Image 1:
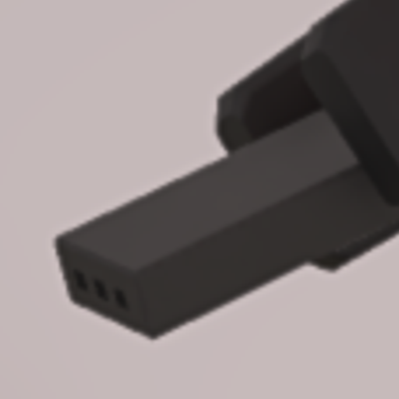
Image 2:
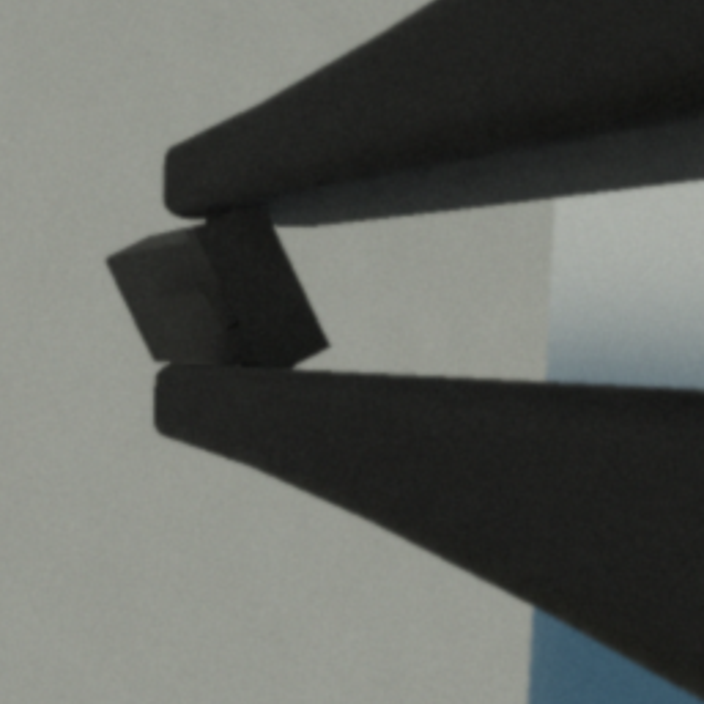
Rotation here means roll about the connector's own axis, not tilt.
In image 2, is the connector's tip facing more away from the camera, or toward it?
away
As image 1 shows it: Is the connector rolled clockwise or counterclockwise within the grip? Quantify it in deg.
29° clockwise
